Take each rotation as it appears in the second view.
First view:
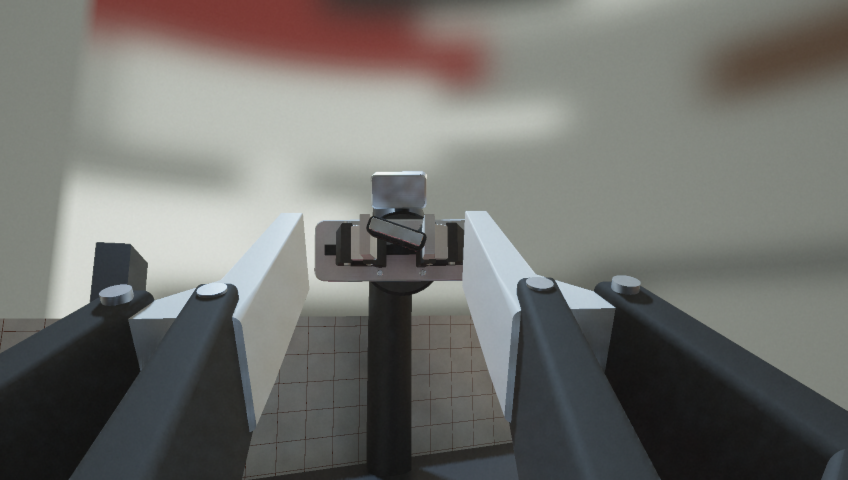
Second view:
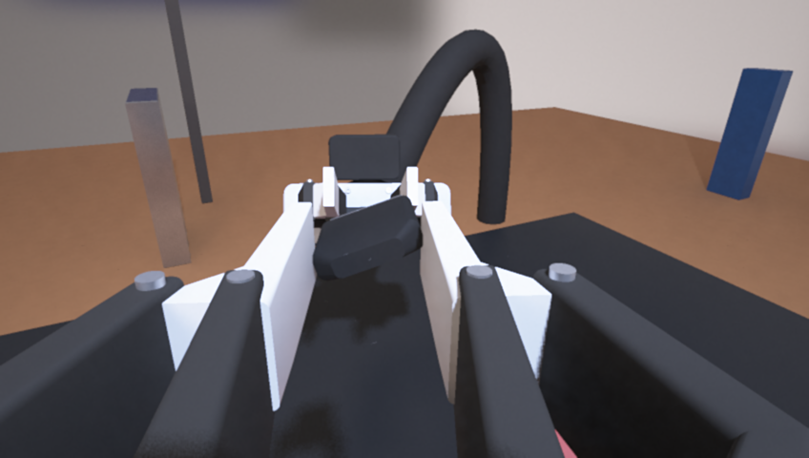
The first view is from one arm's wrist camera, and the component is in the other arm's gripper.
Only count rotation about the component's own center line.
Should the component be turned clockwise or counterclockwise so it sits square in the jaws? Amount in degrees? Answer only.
clockwise, 19 degrees
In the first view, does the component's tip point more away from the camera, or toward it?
toward
